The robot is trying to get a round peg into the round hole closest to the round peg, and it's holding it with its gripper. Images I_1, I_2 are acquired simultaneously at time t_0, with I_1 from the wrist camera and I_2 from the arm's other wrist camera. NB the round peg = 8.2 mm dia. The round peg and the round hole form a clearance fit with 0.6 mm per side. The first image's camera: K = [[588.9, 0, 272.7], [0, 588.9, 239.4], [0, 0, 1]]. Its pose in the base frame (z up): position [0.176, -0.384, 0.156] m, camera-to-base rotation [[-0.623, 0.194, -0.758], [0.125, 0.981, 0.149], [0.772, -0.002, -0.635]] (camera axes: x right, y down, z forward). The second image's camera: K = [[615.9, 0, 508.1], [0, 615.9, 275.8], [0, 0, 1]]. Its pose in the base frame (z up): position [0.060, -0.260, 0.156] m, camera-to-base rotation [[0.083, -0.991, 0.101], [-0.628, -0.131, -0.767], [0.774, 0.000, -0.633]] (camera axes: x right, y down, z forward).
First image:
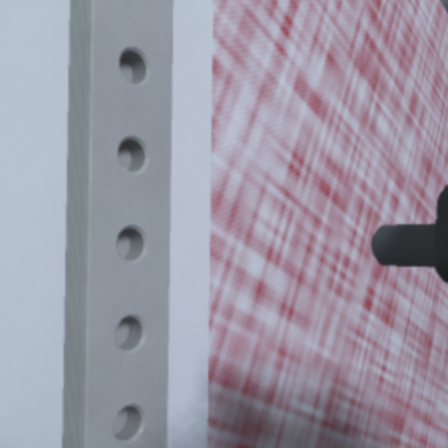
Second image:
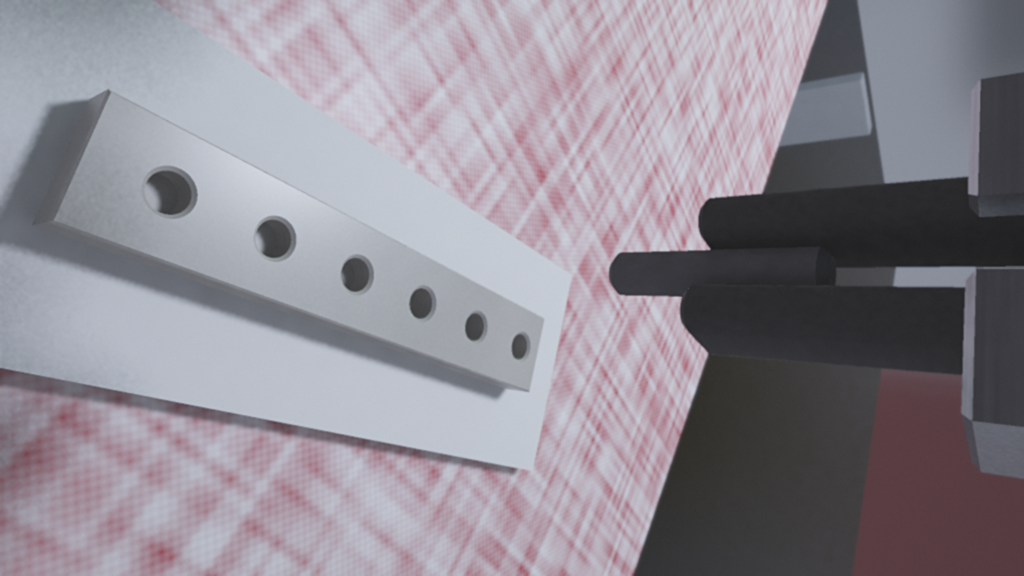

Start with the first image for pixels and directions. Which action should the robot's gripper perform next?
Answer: It's lined up and straight, so slide it straight in.
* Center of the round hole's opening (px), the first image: (132, 244)
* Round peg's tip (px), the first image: (377, 245)
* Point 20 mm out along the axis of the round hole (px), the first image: (179, 244)
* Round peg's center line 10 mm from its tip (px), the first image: (424, 245)
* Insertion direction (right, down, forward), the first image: [-0.77, 0.00, 0.64]
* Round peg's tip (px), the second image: (615, 273)
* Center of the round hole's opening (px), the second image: (357, 274)
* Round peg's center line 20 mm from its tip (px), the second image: (720, 273)
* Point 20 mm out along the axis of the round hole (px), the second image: (406, 274)
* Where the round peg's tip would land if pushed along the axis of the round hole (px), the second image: (357, 274)
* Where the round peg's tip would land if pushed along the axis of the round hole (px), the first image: (132, 244)
